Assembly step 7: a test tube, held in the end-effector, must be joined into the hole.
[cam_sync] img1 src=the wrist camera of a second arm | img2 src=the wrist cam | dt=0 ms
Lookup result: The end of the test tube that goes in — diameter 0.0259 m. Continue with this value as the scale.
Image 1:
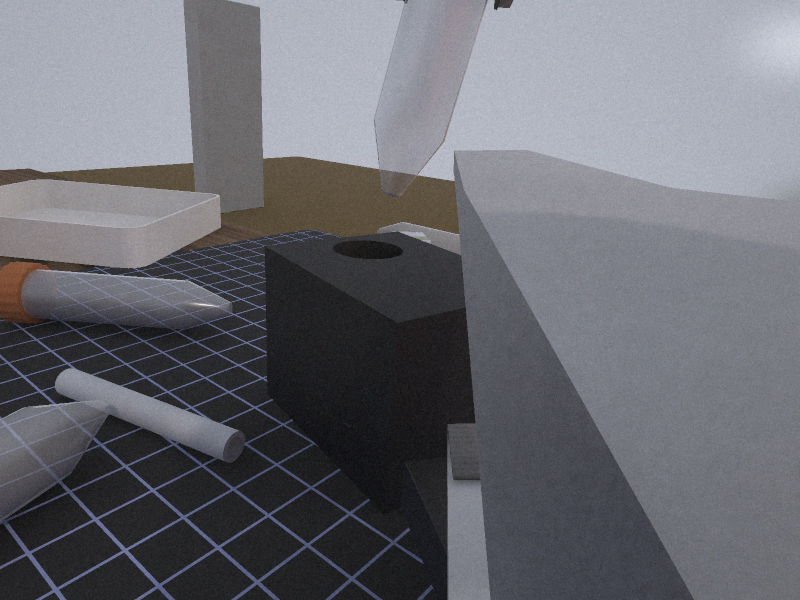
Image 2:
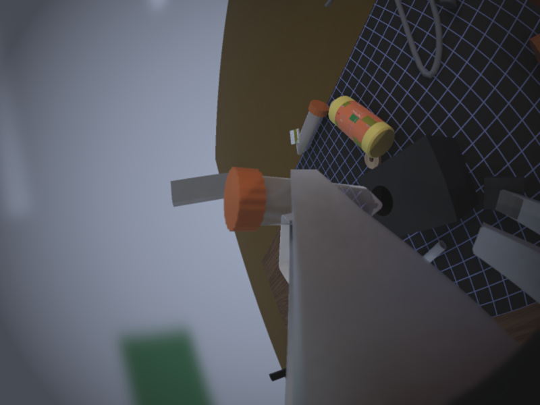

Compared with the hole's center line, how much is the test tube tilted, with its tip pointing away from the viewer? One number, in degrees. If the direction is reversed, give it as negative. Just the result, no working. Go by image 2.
7
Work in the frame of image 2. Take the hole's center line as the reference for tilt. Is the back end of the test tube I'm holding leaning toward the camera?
Yes.
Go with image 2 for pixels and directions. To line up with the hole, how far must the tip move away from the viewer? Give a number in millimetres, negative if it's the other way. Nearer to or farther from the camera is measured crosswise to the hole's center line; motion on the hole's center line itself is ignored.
19.7
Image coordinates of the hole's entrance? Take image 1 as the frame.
(368, 249)
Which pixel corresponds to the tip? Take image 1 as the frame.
(390, 194)
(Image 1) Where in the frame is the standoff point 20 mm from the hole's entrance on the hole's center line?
(370, 200)
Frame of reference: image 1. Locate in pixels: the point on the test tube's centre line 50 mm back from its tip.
(431, 51)
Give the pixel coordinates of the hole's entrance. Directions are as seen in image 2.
(381, 200)
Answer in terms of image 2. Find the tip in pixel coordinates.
(379, 205)
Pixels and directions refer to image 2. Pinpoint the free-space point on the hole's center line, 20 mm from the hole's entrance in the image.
(366, 204)
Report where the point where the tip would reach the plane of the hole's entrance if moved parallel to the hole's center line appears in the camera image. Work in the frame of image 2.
(397, 199)
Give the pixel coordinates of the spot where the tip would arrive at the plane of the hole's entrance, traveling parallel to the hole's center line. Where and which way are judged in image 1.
(386, 263)
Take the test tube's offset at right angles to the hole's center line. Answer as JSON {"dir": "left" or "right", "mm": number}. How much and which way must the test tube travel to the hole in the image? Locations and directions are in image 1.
{"dir": "left", "mm": 7.6}
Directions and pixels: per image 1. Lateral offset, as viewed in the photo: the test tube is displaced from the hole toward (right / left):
Right
